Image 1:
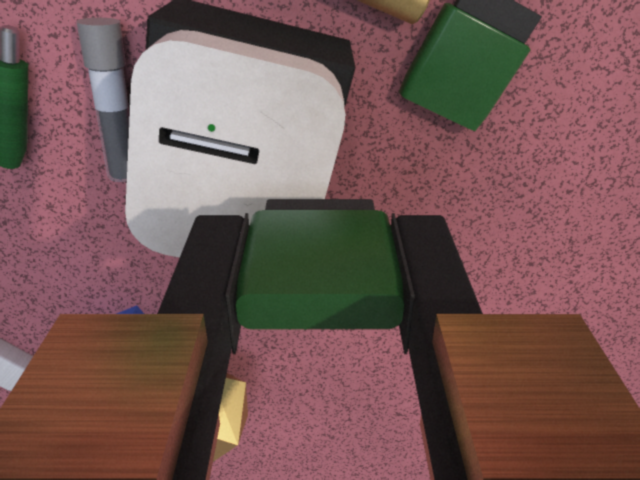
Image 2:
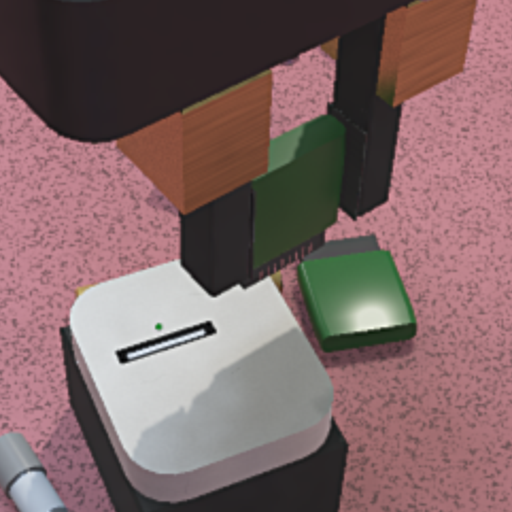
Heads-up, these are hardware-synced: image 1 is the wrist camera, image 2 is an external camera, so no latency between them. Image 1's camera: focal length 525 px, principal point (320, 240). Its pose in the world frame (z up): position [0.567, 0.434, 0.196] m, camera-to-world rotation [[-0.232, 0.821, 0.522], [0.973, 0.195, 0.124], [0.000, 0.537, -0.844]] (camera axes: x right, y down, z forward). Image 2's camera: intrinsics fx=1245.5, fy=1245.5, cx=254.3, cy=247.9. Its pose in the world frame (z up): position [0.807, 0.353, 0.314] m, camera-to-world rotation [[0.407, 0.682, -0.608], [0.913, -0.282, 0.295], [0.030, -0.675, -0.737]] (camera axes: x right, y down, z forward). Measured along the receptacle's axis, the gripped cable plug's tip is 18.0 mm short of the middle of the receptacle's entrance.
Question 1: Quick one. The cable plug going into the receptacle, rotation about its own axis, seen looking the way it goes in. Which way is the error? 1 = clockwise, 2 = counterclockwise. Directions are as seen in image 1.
2
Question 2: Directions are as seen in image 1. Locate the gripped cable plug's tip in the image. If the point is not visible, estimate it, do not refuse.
(320, 206)
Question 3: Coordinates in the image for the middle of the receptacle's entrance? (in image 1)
(209, 146)
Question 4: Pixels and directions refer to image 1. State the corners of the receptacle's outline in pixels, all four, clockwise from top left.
(159, 126), (260, 148), (257, 164), (158, 143)
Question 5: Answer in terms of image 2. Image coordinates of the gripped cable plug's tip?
(280, 263)
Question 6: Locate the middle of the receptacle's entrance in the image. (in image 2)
(166, 342)
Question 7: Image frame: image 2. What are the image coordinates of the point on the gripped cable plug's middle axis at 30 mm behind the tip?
(285, 175)
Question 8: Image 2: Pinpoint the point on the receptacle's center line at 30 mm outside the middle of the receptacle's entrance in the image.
(163, 262)
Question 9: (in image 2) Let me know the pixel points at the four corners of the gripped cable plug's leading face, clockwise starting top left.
(233, 280), (314, 235), (325, 245), (243, 291)
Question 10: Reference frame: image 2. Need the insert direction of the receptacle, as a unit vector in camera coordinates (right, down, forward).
[-0.03, 0.68, 0.74]
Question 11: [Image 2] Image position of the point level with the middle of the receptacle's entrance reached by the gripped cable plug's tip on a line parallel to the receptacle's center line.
(276, 309)
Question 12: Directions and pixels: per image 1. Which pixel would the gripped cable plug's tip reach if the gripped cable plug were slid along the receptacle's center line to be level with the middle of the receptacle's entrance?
(320, 174)
